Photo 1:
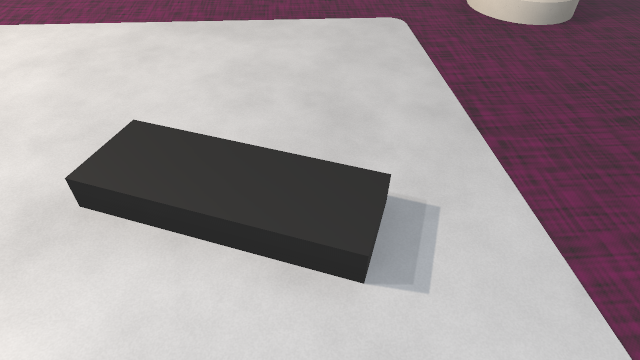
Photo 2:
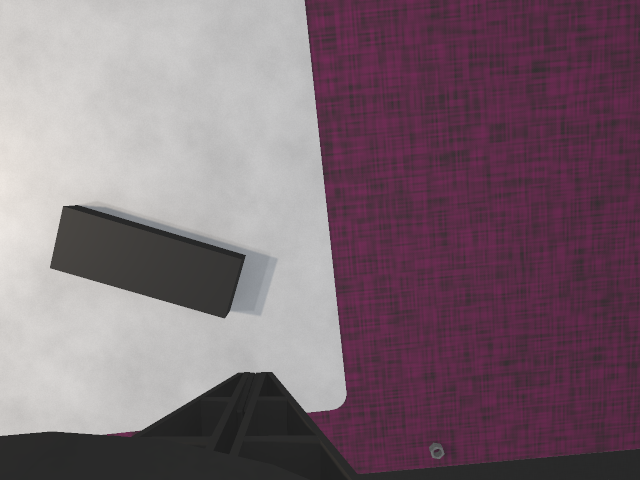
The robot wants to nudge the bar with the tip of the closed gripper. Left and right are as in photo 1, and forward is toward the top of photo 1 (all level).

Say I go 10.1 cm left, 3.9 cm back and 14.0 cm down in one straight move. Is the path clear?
Yes.
